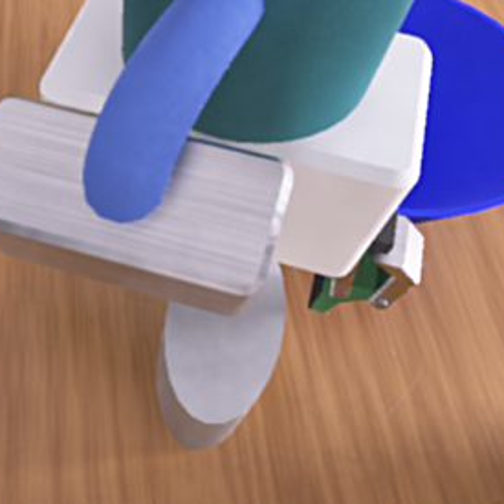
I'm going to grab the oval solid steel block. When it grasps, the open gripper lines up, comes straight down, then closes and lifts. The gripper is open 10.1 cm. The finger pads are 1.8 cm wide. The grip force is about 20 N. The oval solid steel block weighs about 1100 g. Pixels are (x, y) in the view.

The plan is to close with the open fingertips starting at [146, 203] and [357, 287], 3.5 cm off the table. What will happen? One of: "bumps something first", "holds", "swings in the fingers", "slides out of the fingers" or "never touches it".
slides out of the fingers
